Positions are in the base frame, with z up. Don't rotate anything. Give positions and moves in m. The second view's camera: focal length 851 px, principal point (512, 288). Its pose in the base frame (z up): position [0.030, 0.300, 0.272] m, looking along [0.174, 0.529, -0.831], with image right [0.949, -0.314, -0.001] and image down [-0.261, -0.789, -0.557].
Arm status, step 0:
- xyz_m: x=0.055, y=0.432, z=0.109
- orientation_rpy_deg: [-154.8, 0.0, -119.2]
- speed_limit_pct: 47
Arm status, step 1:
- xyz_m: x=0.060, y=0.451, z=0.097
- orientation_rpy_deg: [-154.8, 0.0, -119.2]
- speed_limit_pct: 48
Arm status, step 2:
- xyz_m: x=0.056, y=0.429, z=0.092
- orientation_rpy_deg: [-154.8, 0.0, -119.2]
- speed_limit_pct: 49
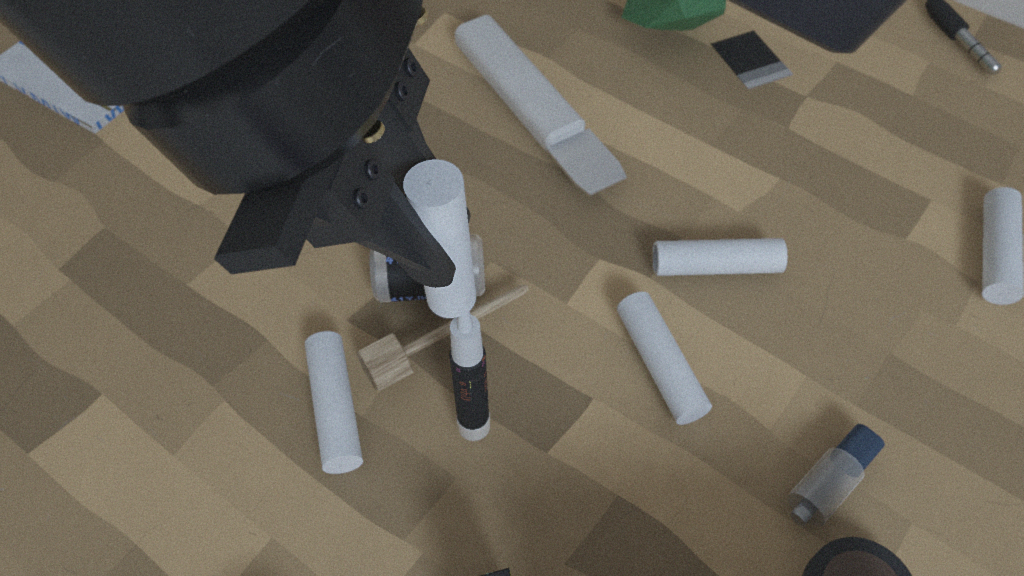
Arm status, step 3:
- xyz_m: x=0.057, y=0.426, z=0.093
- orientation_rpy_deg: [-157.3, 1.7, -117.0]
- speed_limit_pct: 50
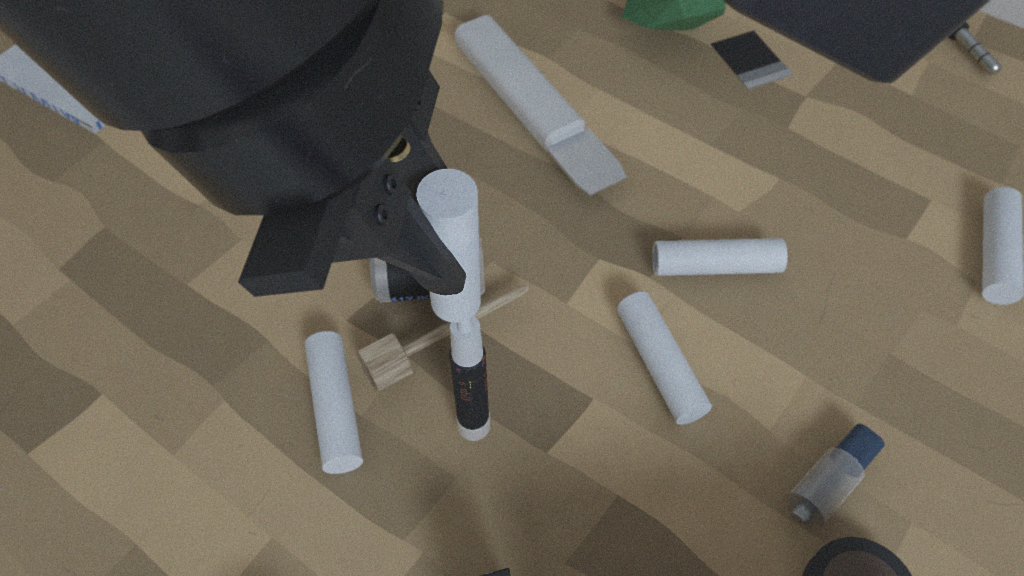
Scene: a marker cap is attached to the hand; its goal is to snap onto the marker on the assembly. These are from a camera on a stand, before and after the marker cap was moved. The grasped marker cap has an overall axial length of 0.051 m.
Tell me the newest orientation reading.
[-157.3, 1.7, -117.0]
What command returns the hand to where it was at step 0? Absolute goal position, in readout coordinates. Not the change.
x=0.055, y=0.432, z=0.109
